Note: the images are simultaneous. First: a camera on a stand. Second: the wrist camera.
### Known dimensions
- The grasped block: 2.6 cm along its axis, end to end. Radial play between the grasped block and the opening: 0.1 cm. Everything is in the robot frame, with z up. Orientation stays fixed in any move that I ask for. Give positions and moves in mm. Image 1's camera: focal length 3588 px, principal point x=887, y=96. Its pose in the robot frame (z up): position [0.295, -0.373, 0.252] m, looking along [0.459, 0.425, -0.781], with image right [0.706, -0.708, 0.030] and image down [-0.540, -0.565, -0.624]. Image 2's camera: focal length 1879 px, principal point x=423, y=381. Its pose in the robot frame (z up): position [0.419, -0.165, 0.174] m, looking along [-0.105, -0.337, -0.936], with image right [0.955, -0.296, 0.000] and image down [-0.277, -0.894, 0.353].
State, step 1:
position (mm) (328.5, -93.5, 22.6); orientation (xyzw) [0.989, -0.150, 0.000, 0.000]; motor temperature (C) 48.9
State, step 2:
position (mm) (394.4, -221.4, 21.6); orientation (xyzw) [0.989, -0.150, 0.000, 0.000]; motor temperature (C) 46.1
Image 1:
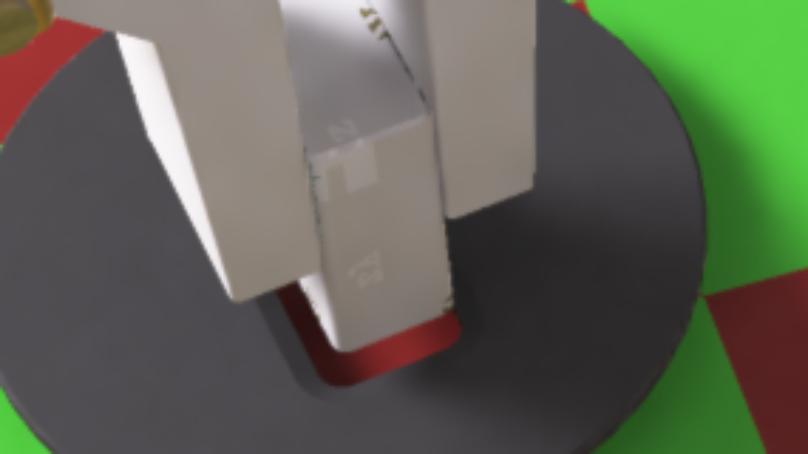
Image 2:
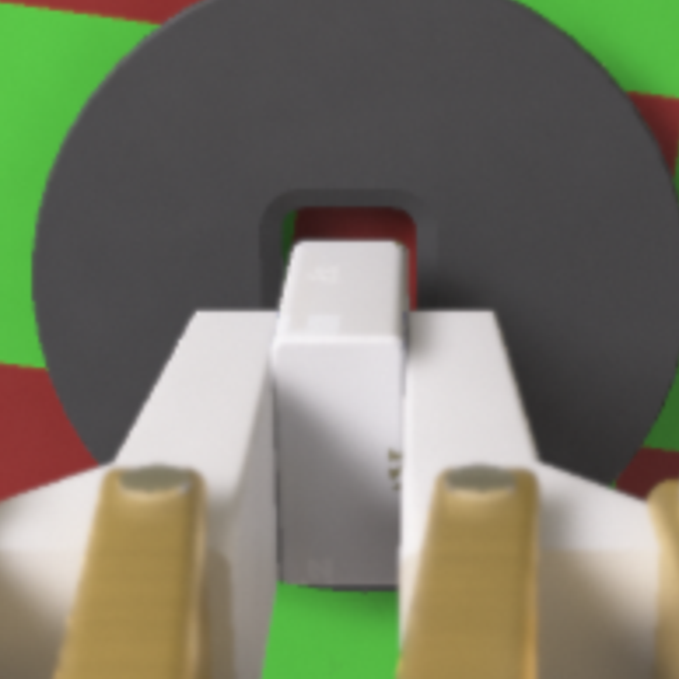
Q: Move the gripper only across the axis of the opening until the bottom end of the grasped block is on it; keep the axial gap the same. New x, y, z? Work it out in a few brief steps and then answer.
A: Now at (394.4, -221.4, 21.6)
Move by (0.0, 1.0, 0.0)
x: 394.4 + 0.0 = 394.4
y: -221.4 + 1.0 = -220.4
z: 21.6 + 0.0 = 21.6
=> (394.4, -220.4, 21.6)
